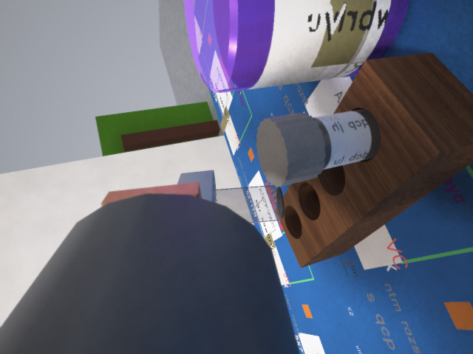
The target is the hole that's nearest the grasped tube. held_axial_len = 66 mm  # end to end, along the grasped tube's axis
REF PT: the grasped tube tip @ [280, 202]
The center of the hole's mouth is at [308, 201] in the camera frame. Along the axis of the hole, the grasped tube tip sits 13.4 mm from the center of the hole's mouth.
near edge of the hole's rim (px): [318, 198]
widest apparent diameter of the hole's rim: 39 px
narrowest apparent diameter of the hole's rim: 20 px
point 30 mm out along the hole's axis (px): [255, 215]
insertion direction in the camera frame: [0.93, -0.20, 0.31]
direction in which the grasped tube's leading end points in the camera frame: [0.99, -0.07, 0.08]
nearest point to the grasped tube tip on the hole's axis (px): [285, 207]
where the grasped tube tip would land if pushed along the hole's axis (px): [302, 196]
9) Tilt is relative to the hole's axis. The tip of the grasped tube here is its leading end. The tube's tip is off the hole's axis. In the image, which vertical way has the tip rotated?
Down
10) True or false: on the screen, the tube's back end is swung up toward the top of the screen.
True
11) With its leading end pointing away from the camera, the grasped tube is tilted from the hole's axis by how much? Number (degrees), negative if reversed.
-12
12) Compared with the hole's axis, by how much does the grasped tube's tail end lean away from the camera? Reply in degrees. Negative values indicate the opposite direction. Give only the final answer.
12
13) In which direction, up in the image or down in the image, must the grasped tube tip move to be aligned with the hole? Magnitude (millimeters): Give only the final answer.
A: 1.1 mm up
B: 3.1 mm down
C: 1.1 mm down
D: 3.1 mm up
B
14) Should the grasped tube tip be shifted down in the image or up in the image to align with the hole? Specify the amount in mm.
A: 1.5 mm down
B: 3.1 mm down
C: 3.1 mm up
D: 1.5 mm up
B
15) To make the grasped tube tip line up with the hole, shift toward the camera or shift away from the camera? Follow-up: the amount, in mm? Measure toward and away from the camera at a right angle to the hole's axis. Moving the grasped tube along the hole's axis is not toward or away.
toward, 4.8 mm
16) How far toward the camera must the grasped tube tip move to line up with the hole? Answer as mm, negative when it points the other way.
4.8
